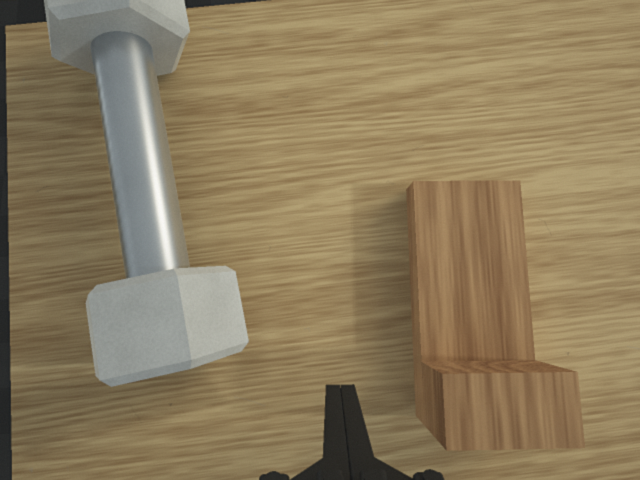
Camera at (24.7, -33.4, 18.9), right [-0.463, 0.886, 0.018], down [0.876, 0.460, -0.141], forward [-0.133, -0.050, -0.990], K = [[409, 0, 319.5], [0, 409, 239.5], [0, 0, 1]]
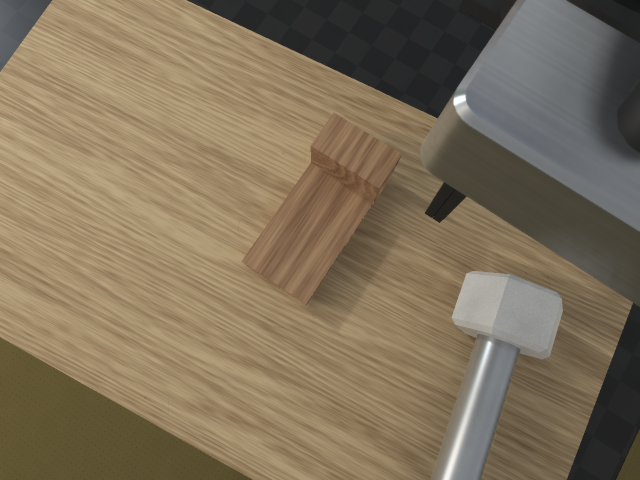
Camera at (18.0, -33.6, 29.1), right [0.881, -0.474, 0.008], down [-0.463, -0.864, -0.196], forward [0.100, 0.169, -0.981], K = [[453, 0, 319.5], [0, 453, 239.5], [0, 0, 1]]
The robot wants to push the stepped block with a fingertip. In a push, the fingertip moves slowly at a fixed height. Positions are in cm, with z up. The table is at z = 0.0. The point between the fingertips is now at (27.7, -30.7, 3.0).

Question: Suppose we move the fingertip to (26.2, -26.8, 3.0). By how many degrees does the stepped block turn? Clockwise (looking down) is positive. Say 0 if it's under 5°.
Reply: -10

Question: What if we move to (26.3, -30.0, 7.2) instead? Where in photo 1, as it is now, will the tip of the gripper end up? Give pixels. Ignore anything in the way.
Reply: (397, 407)

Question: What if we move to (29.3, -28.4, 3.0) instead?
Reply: (376, 476)
